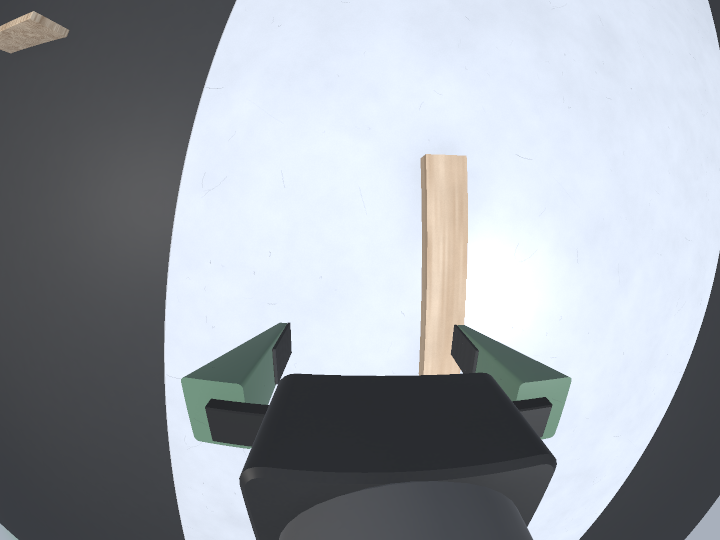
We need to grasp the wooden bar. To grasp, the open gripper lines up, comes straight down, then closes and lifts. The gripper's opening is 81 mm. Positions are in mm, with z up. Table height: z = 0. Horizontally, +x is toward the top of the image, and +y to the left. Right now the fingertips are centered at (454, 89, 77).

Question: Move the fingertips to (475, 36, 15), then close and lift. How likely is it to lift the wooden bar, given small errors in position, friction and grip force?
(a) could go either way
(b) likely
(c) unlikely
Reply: a

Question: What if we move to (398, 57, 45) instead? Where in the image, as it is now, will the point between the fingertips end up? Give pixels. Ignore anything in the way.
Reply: (418, 399)

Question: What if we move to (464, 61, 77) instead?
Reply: (429, 321)

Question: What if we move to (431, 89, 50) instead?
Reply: (370, 359)

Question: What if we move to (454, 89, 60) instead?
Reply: (371, 328)

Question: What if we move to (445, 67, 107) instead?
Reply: (428, 386)

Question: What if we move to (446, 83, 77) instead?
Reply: (385, 355)

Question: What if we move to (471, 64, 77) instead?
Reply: (425, 307)
